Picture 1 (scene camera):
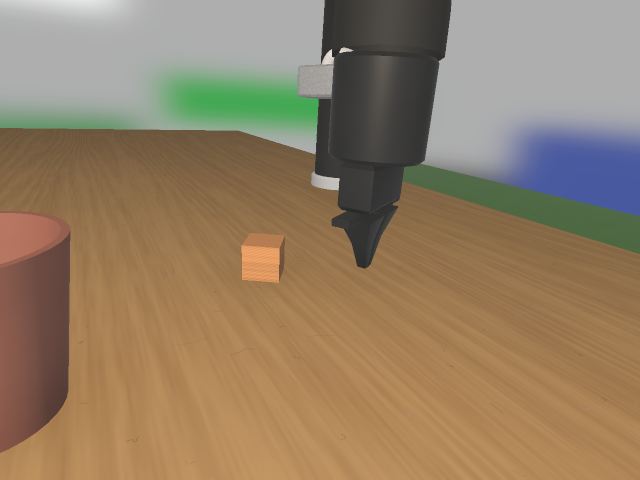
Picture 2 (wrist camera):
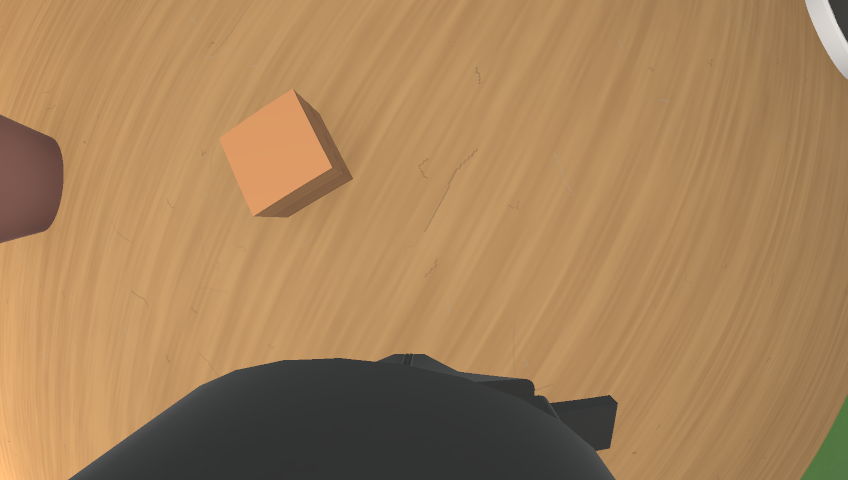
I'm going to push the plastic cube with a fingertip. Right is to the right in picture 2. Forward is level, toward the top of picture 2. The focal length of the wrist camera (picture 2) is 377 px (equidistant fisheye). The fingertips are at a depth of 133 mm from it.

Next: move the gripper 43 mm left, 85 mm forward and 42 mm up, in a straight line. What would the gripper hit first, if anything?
Nothing
